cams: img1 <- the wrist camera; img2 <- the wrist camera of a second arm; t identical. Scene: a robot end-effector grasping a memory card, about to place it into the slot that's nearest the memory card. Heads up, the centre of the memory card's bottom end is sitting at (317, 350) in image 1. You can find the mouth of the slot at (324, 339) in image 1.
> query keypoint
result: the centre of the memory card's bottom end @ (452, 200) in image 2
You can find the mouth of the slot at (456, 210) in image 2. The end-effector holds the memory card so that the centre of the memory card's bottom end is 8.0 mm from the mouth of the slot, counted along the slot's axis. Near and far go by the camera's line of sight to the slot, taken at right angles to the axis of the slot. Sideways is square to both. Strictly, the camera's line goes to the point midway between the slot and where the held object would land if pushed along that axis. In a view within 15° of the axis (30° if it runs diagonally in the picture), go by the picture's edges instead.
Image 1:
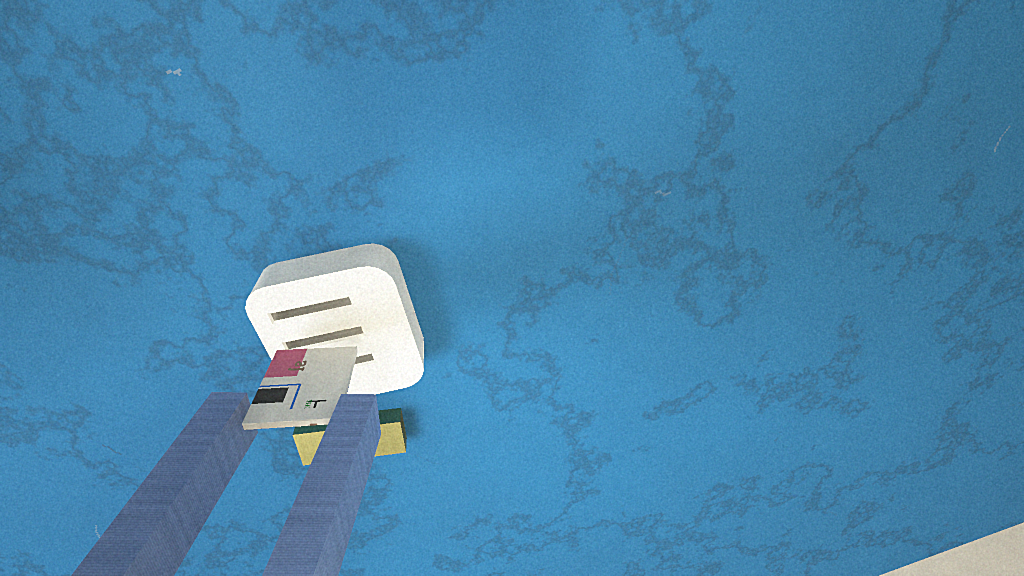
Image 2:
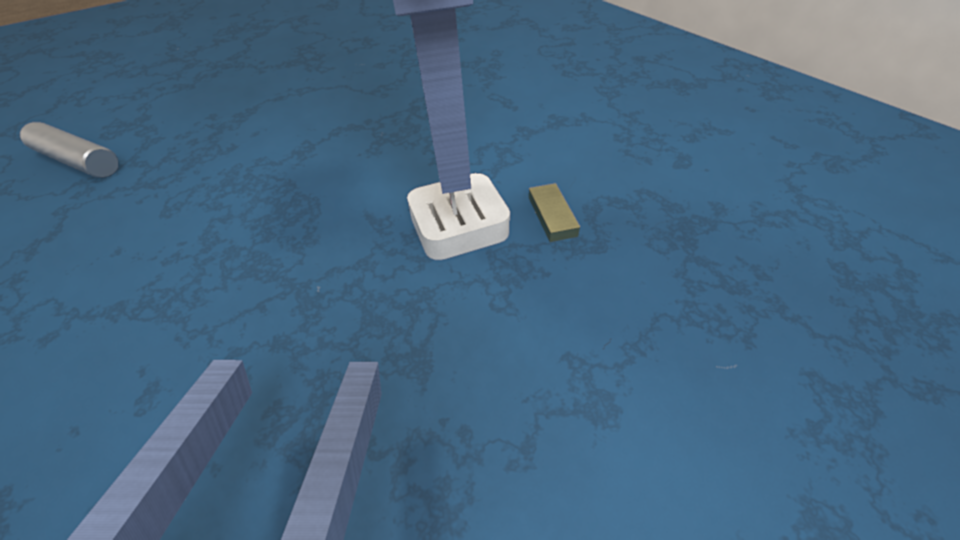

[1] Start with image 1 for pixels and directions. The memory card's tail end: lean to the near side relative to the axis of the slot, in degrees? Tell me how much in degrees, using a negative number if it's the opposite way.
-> +1

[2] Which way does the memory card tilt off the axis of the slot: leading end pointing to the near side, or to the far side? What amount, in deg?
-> 1° to the far side

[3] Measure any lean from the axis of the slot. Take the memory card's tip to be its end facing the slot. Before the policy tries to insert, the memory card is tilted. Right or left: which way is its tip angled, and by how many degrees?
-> Right, 2 degrees

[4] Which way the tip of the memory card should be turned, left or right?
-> It should be turned to the left.

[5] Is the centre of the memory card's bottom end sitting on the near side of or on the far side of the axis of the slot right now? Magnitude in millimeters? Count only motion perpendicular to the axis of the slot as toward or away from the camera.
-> 1.4 mm to the near side

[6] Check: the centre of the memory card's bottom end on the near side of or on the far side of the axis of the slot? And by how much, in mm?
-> 1.4 mm to the near side

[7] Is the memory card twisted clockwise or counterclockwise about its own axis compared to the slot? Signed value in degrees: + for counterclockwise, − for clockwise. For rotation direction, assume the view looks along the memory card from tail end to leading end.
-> -11
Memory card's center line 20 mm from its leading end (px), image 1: (302, 393)
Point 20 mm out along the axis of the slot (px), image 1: (312, 380)
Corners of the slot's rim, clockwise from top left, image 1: (284, 343), (360, 327), (363, 334), (288, 350)
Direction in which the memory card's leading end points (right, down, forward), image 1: [-0.12, -0.48, 0.87]
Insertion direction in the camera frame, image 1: [-0.14, -0.51, 0.85]
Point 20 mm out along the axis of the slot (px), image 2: (453, 181)
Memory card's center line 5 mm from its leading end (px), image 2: (451, 193)
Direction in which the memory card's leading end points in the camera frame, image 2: [0.06, 0.62, 0.78]
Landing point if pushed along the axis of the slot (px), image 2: (453, 211)
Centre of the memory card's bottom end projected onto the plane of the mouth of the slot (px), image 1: (322, 335)
